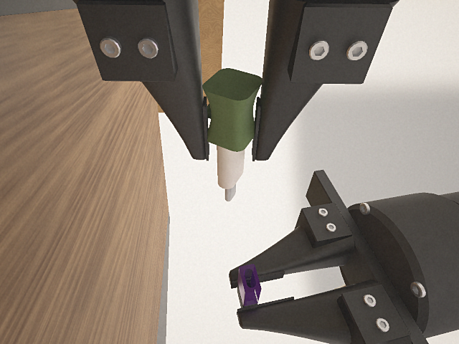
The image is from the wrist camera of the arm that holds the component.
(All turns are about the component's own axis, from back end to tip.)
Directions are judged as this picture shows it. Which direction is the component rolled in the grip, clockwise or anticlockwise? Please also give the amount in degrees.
Clockwise, 28°
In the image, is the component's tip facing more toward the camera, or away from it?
Away
